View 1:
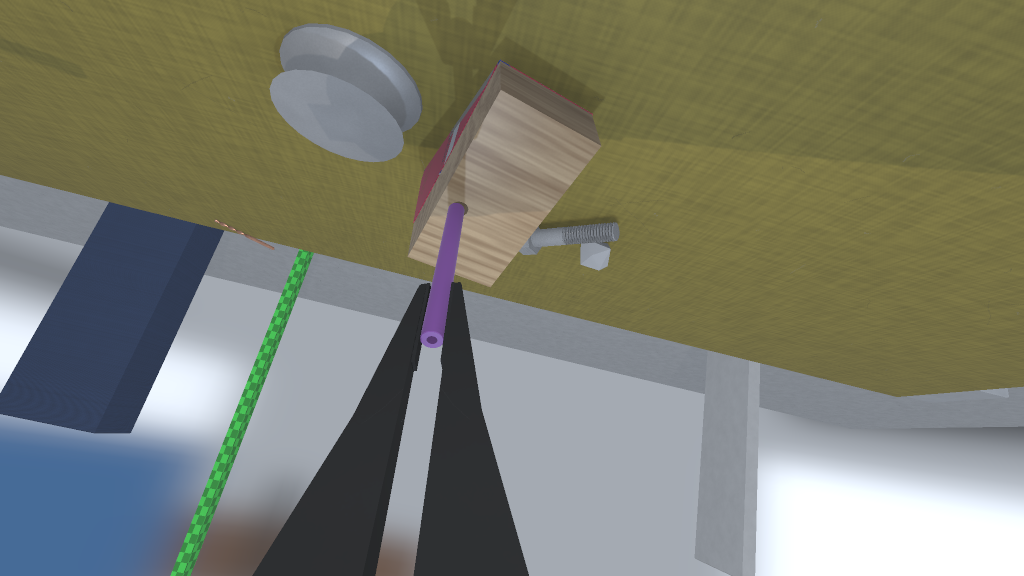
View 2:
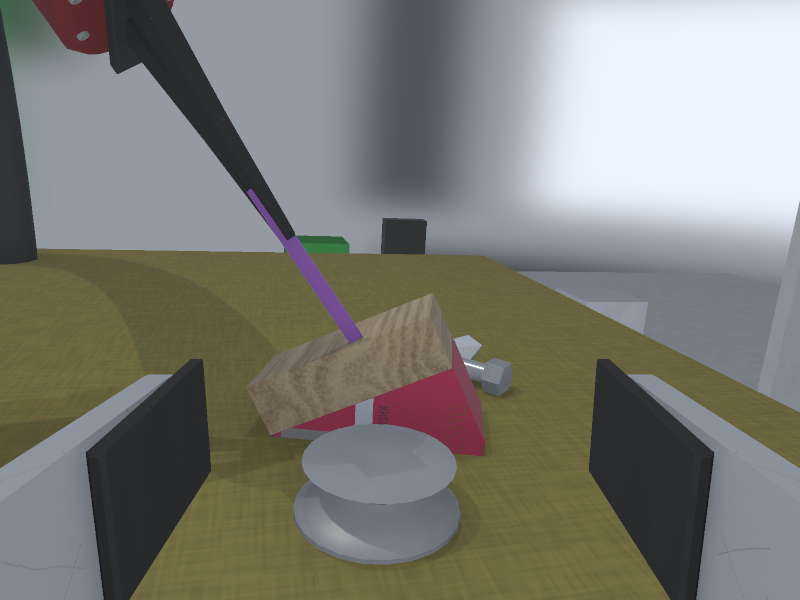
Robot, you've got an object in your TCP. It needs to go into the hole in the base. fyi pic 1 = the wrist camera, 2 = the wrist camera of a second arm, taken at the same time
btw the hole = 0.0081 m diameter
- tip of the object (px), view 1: (456, 210)
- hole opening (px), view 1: (459, 208)
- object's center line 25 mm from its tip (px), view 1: (450, 239)
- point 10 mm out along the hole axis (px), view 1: (458, 222)
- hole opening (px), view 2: (355, 339)
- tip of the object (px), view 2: (355, 338)
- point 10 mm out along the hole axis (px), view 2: (346, 321)
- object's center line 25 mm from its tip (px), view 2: (326, 296)
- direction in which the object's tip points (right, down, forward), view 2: [0.52, 0.82, 0.26]
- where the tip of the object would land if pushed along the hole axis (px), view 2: (356, 340)
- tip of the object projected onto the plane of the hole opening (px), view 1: (456, 209)
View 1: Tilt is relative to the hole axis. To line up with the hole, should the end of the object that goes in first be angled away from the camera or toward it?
toward
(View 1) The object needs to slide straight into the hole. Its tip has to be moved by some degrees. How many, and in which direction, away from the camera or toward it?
9 degrees, toward the camera.
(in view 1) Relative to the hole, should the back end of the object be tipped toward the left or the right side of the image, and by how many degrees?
Toward the right side, 2 degrees
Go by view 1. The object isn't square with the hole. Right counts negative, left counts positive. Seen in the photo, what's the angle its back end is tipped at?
2°
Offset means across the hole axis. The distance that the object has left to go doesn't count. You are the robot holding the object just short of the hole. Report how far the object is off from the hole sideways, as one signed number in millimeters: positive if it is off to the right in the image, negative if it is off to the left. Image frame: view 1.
-1.3 mm
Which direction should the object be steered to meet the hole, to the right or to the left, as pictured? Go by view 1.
It should be steered to the right.
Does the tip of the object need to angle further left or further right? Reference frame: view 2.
Further left
